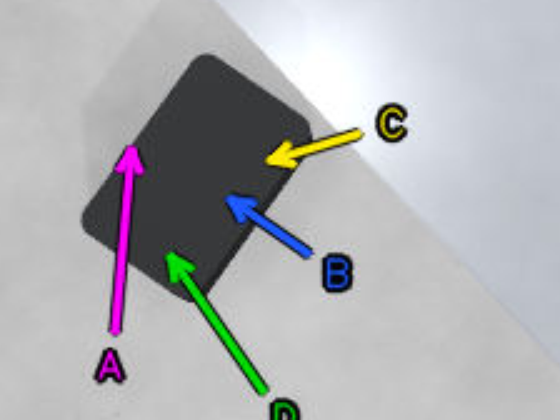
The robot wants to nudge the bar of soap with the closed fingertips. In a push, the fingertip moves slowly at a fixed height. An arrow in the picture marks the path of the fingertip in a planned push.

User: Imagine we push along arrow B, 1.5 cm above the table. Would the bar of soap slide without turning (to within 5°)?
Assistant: Yes.
